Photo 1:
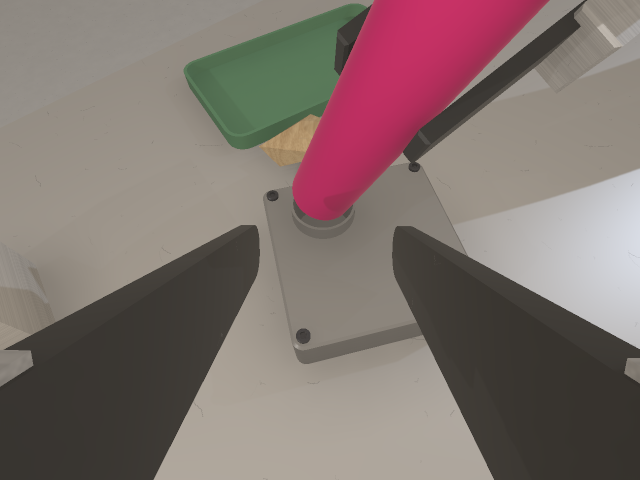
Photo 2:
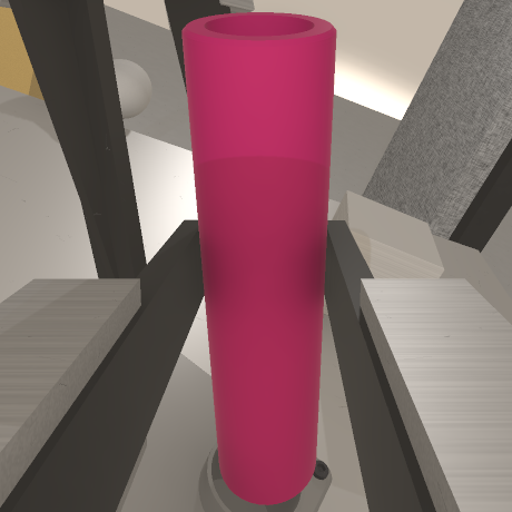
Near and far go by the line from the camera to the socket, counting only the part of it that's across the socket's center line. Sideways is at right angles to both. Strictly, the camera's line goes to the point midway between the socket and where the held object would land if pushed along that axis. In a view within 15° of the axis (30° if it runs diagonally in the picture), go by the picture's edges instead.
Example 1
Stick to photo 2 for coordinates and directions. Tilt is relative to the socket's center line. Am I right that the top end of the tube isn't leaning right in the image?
Yes
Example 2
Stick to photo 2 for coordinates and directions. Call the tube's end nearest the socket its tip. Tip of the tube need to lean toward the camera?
Yes
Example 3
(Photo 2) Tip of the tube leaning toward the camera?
No
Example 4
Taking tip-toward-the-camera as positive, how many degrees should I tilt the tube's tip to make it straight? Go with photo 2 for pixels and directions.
12 degrees
